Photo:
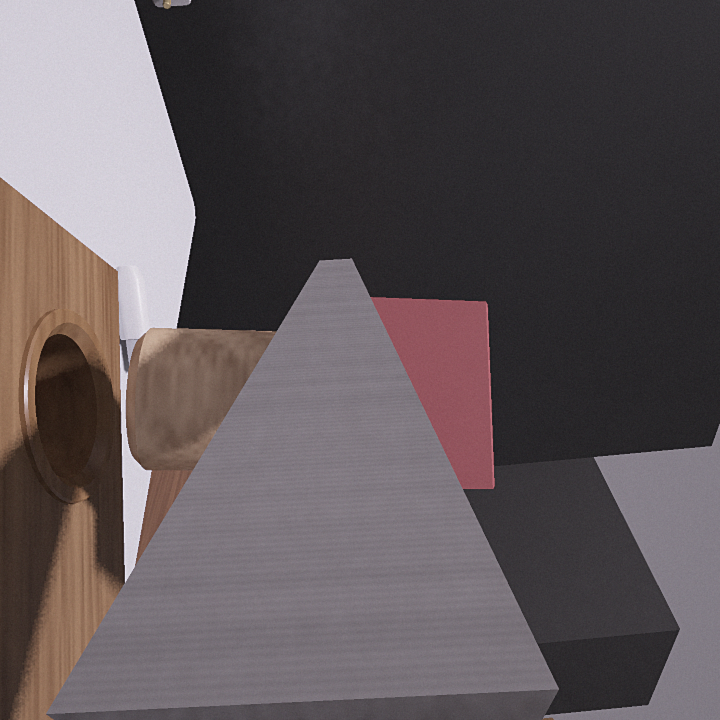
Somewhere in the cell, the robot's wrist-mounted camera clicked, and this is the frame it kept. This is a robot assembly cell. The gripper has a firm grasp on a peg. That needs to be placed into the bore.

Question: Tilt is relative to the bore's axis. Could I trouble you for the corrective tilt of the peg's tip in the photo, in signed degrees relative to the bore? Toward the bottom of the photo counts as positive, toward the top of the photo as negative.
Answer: +6°
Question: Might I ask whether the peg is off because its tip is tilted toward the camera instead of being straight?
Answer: Yes
